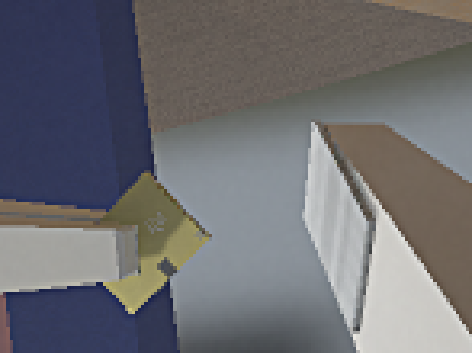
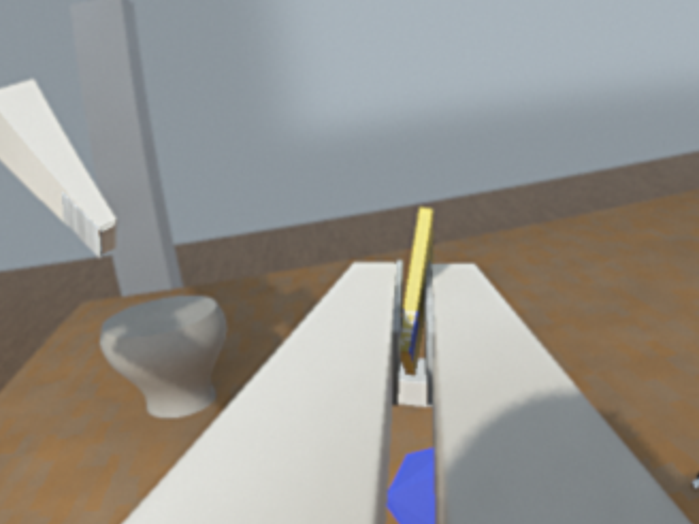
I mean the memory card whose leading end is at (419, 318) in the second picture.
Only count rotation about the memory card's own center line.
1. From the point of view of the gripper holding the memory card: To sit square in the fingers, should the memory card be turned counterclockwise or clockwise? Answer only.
Counterclockwise

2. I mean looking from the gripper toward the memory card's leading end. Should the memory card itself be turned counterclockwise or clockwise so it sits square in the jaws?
Counterclockwise
